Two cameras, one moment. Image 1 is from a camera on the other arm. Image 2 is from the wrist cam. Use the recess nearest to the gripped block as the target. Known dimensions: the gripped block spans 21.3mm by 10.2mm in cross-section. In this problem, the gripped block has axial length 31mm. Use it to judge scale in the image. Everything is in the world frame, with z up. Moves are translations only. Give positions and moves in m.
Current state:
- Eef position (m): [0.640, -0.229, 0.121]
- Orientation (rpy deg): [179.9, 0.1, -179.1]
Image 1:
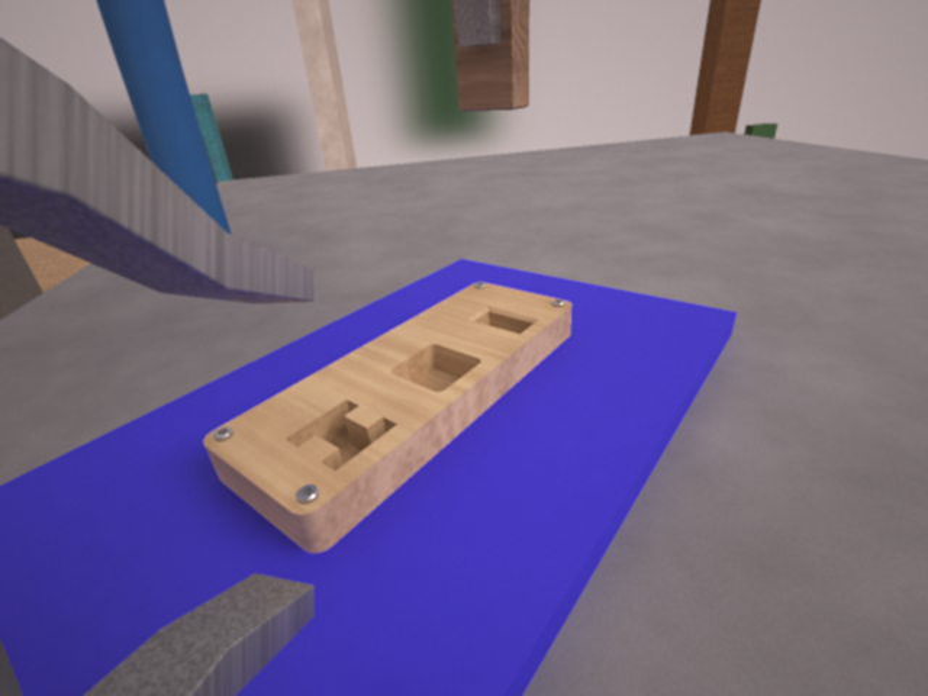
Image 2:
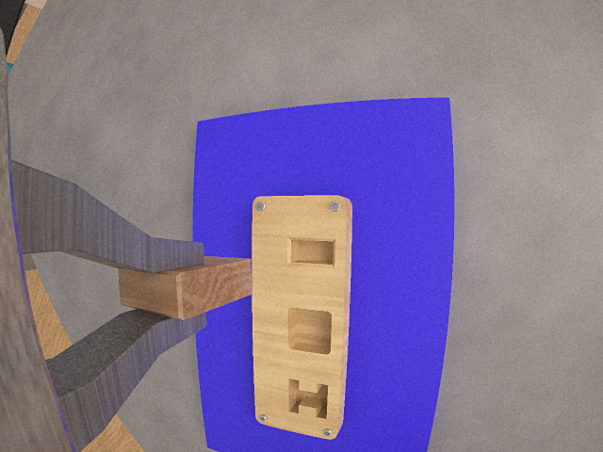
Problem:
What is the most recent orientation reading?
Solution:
[179.9, 0.1, -179.1]

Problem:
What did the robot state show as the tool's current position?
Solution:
[0.640, -0.229, 0.121]
